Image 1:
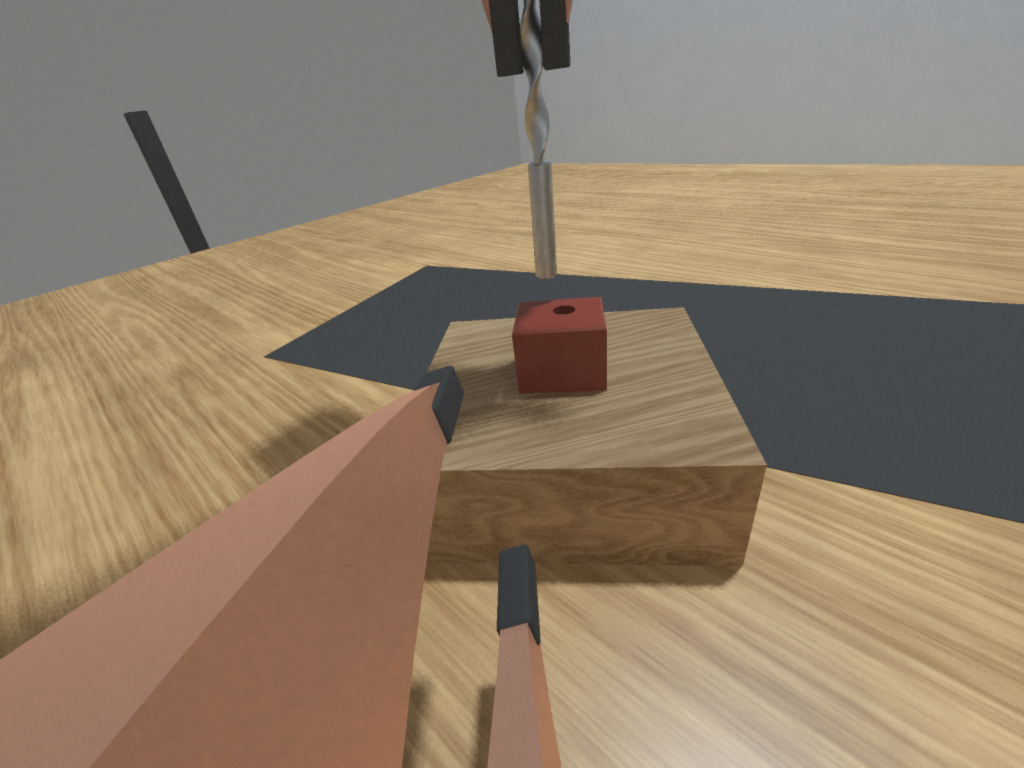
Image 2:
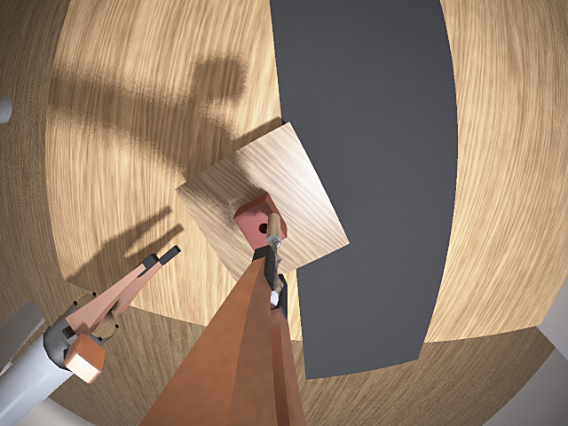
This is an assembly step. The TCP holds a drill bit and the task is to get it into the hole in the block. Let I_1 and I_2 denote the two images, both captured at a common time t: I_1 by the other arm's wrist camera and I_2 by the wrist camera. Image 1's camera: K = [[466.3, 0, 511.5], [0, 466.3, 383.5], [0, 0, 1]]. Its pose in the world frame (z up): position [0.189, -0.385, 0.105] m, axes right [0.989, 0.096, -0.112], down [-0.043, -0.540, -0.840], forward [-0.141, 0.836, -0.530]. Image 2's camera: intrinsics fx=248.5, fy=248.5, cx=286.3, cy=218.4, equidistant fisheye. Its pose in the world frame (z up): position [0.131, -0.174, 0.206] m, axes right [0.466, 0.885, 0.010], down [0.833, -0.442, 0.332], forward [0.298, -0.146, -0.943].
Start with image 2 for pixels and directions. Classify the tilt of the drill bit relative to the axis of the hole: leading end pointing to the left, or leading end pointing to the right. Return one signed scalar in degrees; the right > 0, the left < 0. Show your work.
Leading end at (273, 218)
50 mm back along its center line: (273, 250)
If it were straight, that would be at (270, 250)
The difference has a component of 3.1 px to the right
At about 1.96 px/mm, that's 3.1 / 1.96 = 1.6 mm
Its back end leans asin(1.6 / 50) = 2° that way, so its leading end points to the left
Final answer: -2
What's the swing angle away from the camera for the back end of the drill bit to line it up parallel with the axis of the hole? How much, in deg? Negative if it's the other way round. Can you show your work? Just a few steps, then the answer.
If it were straight, the drill bit would be seen about 19° from end-on
It's seen about 19° from end-on
Its back end leans 19 - 19 = 0°
Final answer: 0
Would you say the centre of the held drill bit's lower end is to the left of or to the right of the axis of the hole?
Right
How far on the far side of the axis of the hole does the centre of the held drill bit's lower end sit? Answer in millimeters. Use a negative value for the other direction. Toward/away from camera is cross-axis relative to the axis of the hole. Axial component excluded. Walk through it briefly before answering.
Image 2: leading end at (273, 218), hole at (264, 228)
Image 1: leading end at (546, 276), hole at (563, 309)
Let g be the gap along the axis, d the offset away from image 2's camera, and s the offset to the right in image 2
s ≈ 5.6 mm
In image 2 it looks -8.2 mm out along the axis: 0.37 g + 0.93 d - 0.04 s = -8.2
In image 1 it looks 13.6 mm out along the axis: 0.92 g - 0.25 d + 0.31 s = 13.6
Solving: g = 9.5 mm, d = -12.4 mm
Final answer: -12.4
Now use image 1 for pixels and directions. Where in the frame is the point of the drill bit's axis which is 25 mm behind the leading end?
(542, 210)
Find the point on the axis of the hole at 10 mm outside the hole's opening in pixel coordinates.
(562, 284)
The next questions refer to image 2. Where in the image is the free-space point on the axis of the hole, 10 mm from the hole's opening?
(263, 233)
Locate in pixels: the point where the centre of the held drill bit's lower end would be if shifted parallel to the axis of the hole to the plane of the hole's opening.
(274, 214)
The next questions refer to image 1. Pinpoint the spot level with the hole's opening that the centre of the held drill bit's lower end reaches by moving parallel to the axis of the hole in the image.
(548, 298)
